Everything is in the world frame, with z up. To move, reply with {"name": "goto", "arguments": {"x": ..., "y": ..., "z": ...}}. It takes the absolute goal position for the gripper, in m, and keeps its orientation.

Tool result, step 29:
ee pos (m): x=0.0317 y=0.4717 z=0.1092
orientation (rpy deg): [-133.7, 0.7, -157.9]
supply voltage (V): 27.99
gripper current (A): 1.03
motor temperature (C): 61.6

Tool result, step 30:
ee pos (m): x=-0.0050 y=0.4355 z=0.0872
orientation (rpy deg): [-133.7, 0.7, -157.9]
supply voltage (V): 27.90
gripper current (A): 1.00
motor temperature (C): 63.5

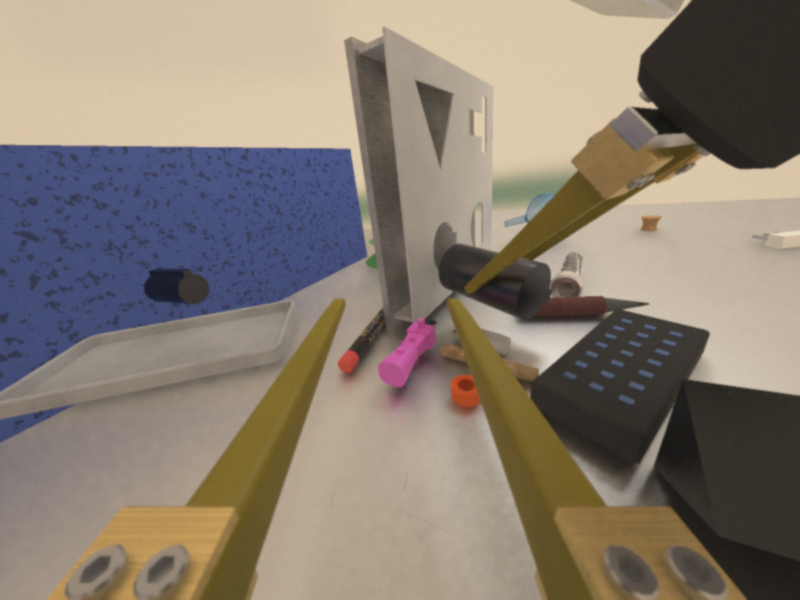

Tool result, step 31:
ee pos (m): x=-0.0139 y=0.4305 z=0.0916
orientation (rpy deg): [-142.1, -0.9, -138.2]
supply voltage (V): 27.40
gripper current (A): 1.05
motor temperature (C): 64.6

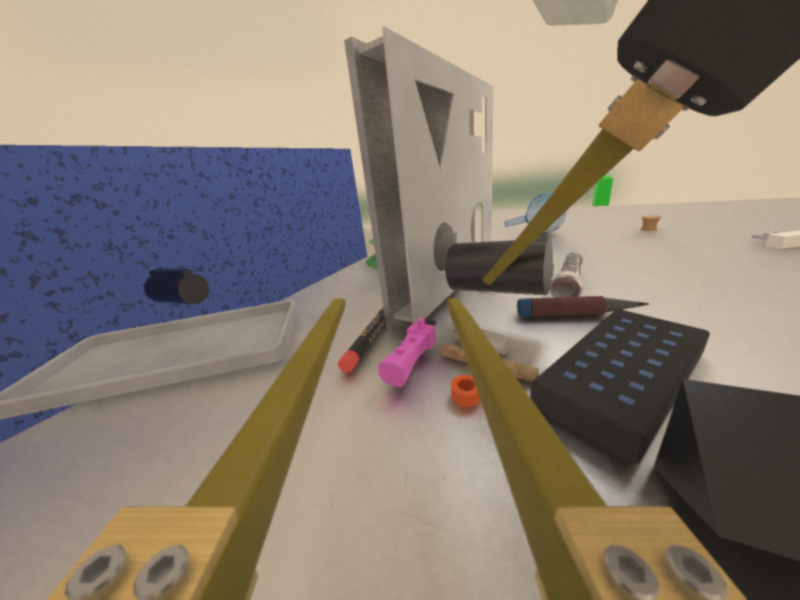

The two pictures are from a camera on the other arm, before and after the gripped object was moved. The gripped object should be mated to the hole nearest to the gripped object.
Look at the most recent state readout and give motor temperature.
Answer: 64.6 C
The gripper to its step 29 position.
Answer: {"name": "goto", "arguments": {"x": 0.0317, "y": 0.4717, "z": 0.1092}}
